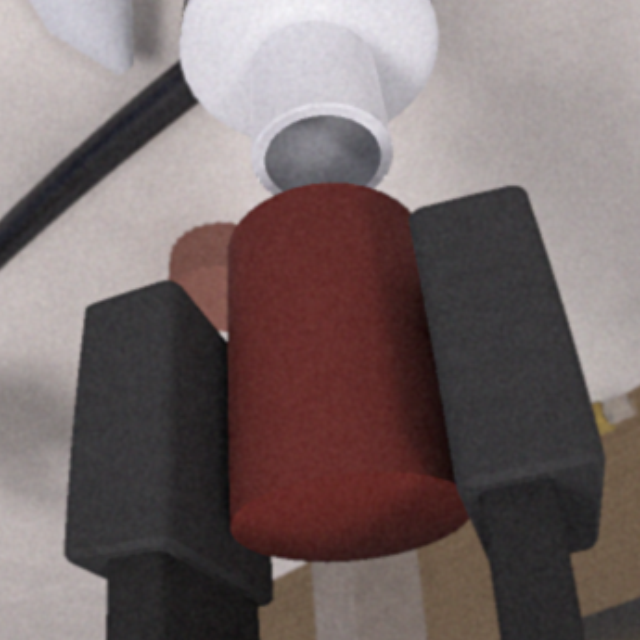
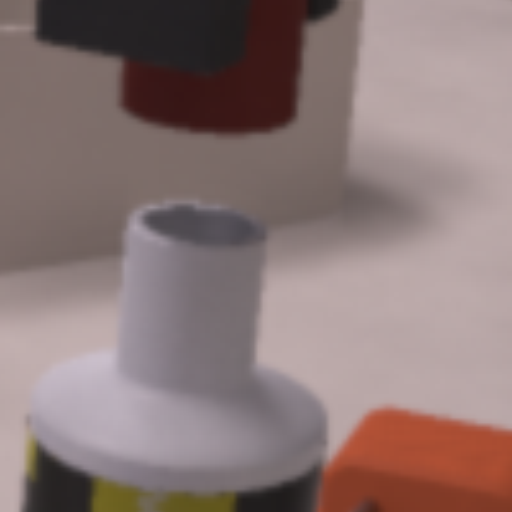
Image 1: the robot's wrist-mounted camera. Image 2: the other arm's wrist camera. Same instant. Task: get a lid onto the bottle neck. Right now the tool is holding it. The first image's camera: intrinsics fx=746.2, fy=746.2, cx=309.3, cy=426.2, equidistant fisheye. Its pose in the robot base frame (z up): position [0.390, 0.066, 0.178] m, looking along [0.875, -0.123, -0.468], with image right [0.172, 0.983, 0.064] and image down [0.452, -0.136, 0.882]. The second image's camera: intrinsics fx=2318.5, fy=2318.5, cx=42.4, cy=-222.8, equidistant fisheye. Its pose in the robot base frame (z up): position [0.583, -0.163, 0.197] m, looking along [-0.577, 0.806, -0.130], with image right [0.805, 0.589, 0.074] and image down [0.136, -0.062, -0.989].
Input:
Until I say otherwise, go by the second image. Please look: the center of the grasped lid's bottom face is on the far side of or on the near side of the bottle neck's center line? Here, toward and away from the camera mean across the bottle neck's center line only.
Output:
near side

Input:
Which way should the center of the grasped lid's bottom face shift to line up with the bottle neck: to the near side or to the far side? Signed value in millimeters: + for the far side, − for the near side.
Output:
1

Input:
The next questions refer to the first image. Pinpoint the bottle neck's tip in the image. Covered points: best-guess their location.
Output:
[323, 160]

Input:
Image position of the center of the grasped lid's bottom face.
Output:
[325, 252]

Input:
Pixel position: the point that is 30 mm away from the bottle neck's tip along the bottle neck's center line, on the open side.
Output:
[347, 377]

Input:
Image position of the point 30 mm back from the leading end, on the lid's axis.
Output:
[353, 521]

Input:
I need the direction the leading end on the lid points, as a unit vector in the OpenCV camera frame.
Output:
[-0.07, -0.88, 0.47]

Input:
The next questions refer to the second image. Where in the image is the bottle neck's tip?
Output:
[198, 223]

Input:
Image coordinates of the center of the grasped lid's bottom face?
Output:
[207, 110]

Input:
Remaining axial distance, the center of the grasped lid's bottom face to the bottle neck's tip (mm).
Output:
14 mm

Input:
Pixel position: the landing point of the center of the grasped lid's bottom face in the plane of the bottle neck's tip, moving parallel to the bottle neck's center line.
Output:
[196, 226]

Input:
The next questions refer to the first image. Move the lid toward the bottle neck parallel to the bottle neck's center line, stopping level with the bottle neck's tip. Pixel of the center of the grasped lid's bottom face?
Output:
[316, 163]
